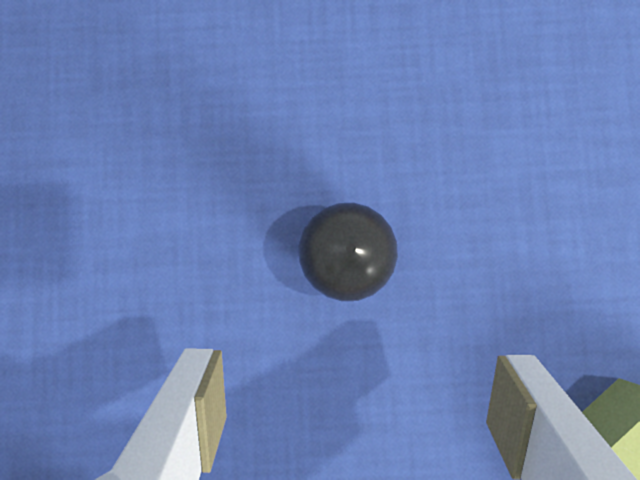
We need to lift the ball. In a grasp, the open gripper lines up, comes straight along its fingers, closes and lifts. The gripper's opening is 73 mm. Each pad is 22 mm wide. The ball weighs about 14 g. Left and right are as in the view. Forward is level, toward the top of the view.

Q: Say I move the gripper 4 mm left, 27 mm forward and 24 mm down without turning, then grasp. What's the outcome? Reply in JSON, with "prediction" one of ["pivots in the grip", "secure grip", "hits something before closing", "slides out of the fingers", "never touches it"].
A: {"prediction": "slides out of the fingers"}
